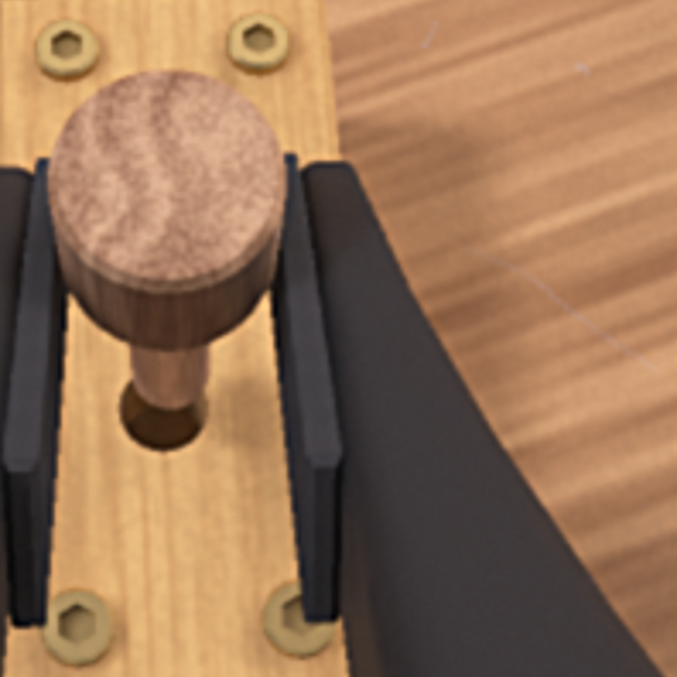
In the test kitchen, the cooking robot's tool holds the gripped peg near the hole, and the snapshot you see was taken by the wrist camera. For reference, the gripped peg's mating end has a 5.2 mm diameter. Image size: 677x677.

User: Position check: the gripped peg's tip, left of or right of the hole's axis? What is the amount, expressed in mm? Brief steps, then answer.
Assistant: Leading end at (170, 369), hole at (163, 408)
Gap along the axis ≈ 7.0 mm
Pushed straight in, it lands at (170, 403)
Its miss has a component of 6.6 px right
Scale that way ≈ 14.5 px/mm
Offset = 6.6 / 14.5 = 0.5 mm
Answer: right, 0.5 mm
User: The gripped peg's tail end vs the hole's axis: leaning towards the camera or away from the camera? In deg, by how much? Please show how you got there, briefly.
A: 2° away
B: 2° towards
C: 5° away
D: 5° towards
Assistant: If it were straight, the gripped peg would be seen about 20° from end-on
It's seen about 15° from end-on
Its tail end leans 20 - 15 = 5° towards the camera, so its leading end points away from the camera
Answer: D
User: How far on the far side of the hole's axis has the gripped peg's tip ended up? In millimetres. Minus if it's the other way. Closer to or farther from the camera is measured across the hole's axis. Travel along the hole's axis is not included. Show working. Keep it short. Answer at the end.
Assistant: Leading end at (170, 369), hole at (163, 408)
Gap along the axis ≈ 7.0 mm
Pushed straight in, it lands at (170, 403)
Its miss has a component of 4.5 px away from the camera
Scale that way ≈ 13.99 px/mm
Offset = 4.5 / 13.99 = 0.3 mm
Answer: 0.3
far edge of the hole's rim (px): (163, 365)
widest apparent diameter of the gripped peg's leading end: 79 px
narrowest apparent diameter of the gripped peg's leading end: 77 px
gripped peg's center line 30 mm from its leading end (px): (167, 214)
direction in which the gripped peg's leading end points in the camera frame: [0.01, 0.43, 0.90]
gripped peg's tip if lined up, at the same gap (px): (163, 374)
